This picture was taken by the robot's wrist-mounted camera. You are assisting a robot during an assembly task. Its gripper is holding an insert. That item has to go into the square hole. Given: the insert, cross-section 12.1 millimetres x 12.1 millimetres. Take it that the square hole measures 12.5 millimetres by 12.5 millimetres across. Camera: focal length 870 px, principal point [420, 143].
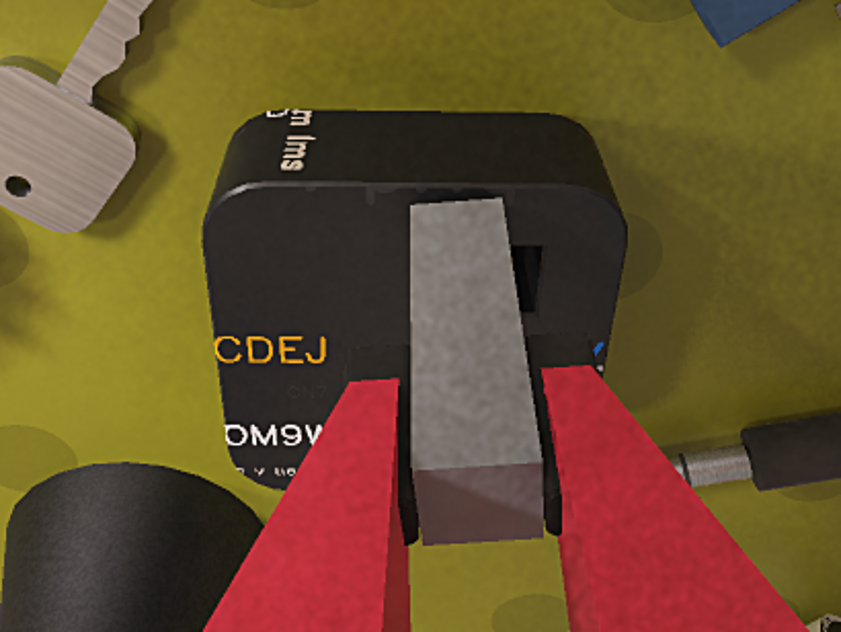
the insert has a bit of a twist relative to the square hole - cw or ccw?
ccw
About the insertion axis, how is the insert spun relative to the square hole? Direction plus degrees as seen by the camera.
CCW 6.5°
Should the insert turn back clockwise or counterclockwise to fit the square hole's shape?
clockwise
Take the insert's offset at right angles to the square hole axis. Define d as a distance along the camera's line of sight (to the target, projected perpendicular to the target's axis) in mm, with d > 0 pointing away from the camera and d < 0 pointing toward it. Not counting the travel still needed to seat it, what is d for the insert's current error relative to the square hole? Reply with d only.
-11.3
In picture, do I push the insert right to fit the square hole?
Yes
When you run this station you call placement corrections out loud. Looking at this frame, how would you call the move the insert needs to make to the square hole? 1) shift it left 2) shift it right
2
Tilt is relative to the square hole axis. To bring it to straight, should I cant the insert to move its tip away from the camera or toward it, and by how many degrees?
Tip away from the camera, 2.6°
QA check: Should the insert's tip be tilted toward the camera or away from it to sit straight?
The tip should be tilted 2.6° away from the camera.
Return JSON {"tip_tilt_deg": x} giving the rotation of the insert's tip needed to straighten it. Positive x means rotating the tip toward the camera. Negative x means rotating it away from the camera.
{"tip_tilt_deg": -2.6}
